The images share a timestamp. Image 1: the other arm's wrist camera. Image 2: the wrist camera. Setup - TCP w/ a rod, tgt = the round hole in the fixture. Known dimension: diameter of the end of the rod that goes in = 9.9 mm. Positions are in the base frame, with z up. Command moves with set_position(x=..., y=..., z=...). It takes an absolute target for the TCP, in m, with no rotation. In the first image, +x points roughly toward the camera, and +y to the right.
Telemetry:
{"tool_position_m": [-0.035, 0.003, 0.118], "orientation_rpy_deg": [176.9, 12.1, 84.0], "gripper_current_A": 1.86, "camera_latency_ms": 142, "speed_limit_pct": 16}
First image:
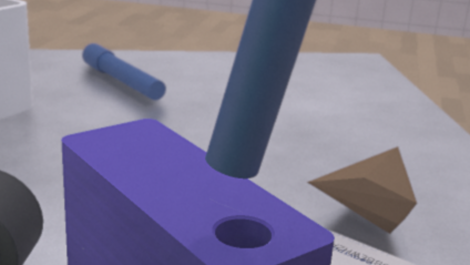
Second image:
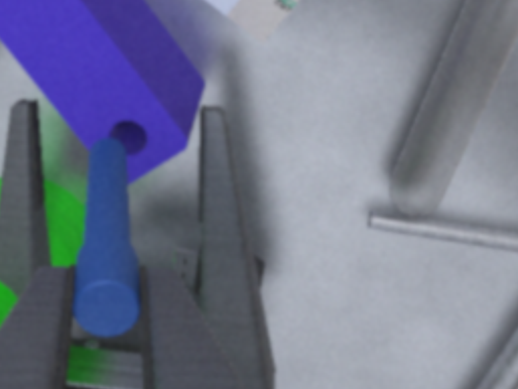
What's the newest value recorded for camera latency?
142 ms
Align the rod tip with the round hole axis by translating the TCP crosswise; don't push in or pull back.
set_position(x=-0.034, y=0.006, z=0.118)
